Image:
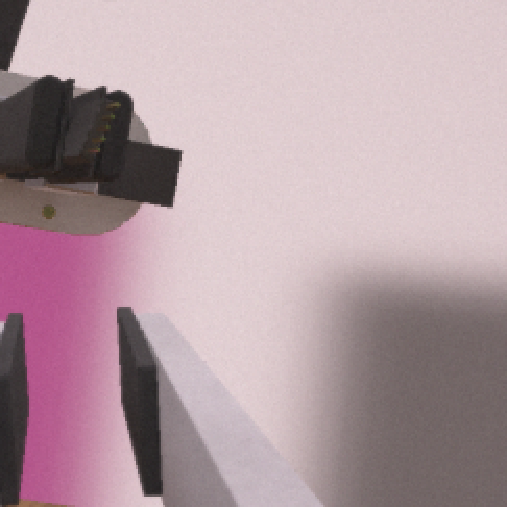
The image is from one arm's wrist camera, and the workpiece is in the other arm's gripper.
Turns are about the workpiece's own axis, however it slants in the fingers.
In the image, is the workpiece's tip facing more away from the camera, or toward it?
Toward
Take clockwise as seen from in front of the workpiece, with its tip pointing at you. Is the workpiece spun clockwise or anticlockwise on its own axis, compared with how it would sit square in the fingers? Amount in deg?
Clockwise, 15°
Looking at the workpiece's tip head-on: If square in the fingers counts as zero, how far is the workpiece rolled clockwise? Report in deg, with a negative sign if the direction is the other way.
15
